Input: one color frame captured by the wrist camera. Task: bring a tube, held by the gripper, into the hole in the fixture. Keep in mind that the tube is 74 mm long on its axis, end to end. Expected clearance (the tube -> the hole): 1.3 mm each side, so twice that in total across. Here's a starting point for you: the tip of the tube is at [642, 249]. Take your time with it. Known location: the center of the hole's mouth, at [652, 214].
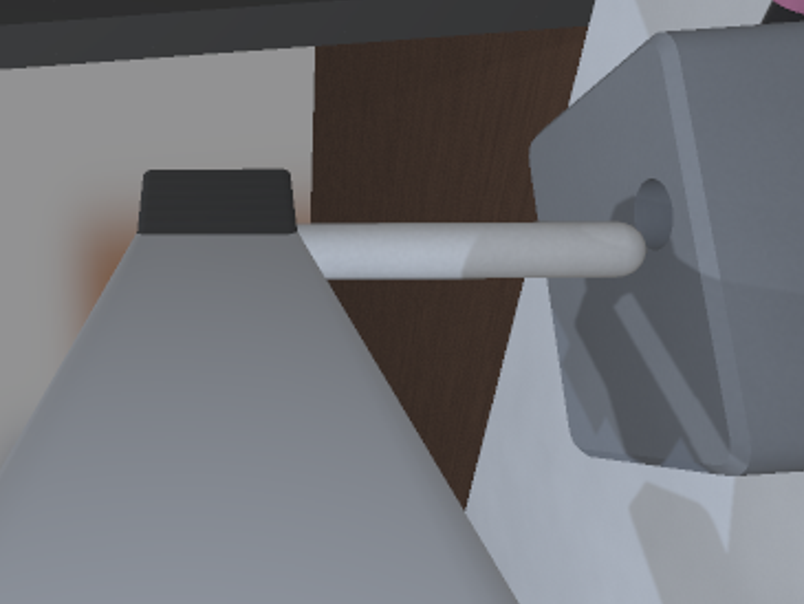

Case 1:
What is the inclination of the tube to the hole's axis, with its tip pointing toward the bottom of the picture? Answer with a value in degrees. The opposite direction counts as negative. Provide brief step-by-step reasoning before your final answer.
Tip at [642, 249]
30 mm back along its center line: [437, 250]
If it were straight, that would be at [438, 264]
The difference has a component of 14.1 px toward the top of the picture
At about 6.81 px/mm, that's 14.1 / 6.81 = 2.1 mm
Its back end leans asin(2.1 / 30) = 4° that way, so its tip points toward the bottom of the picture
Answer: 4

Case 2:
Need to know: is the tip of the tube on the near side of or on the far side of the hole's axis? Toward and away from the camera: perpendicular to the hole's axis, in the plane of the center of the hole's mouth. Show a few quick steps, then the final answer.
Tip at [642, 249], hole at [652, 214]
Gap along the axis ≈ 3.3 mm
Pushed straight in, it lands at [664, 247]
Its miss has a component of 8.9 px to the near side
Scale that way ≈ 3.69 px/mm
Offset = 8.9 / 3.69 = 2.4 mm
Answer: Near side

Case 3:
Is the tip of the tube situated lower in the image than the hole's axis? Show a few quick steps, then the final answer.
Tip at [642, 249], hole at [652, 214]
Gap along the axis ≈ 3.3 mm
Pushed straight in, it lands at [664, 247]
Its miss has a component of 33.8 px toward the bottom of the picture
Scale that way ≈ 6.74 px/mm
Offset = 33.8 / 6.74 = 5.0 mm
Answer: Yes
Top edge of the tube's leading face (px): [642, 236]
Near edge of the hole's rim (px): [672, 212]
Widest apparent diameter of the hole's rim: 71 px
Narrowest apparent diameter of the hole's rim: 39 px
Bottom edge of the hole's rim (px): [655, 250]
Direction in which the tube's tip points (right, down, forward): [1.00, -0.01, 0.00]
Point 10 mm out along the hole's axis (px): [586, 219]
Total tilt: 4°
